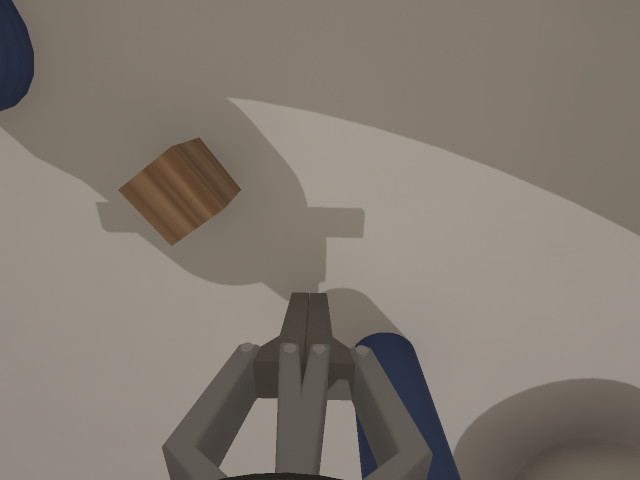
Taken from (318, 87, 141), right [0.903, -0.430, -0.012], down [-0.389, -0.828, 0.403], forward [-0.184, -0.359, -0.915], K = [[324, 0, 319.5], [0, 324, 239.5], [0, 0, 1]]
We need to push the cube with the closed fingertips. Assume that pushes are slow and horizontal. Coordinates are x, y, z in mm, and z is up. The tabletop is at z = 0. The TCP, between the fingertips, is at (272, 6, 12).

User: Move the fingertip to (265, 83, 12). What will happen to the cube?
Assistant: It slides, and turns counterclockwise by about 55° (seen from above).

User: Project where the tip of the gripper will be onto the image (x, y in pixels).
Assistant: (206, 168)

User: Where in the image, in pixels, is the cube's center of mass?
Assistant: (185, 189)
